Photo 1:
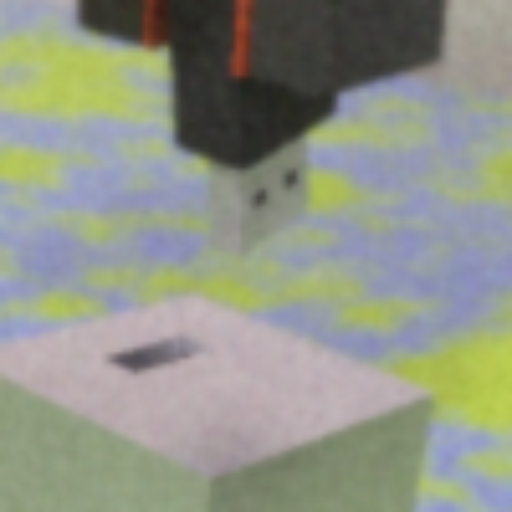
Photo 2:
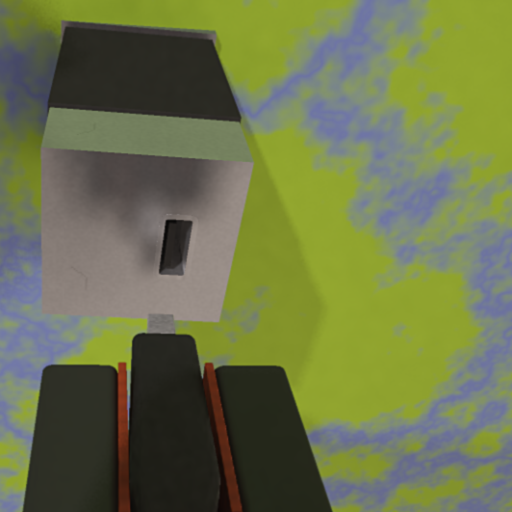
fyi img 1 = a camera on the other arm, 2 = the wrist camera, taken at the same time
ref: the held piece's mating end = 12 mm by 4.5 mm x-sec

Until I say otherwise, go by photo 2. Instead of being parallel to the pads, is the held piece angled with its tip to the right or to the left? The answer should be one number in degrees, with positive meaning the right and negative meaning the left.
2

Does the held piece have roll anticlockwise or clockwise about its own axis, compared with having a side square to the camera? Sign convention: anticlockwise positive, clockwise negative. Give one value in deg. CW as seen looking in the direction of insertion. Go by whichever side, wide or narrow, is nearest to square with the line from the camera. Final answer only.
-6

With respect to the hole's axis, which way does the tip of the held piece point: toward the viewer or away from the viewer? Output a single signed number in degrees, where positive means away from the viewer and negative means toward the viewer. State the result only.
16

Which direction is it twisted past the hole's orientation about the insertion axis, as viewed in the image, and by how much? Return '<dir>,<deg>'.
counterclockwise,3

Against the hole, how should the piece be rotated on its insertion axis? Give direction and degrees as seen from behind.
Clockwise 3°

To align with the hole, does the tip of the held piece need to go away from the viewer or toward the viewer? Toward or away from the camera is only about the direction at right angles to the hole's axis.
Toward
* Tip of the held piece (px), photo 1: [260, 228]
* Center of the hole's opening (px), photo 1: [158, 354]
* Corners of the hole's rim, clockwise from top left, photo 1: [101, 358], [181, 335], [214, 349], [134, 374]
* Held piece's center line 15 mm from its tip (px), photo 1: [256, 105]
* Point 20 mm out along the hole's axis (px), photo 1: [178, 175]
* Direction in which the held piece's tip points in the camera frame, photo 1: [0.01, 0.84, 0.54]
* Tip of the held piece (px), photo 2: [158, 344]
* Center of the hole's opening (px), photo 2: [175, 248]
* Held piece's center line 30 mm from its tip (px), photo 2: [166, 453]
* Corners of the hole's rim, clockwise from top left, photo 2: [165, 218], [193, 220], [184, 275], [158, 274]
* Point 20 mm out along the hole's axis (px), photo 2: [184, 322]
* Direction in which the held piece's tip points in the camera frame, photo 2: [-0.02, -0.36, 0.93]
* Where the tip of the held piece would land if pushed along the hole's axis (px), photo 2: [155, 296]
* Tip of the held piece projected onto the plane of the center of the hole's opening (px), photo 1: [246, 339]

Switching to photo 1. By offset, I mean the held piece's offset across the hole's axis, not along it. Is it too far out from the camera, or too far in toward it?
Too far out from the camera, 7.4 mm.

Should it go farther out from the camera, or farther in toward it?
Farther in toward the camera, 7.4 mm.

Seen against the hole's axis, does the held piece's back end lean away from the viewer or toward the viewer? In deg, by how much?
Toward, 14°

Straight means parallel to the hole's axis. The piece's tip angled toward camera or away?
away
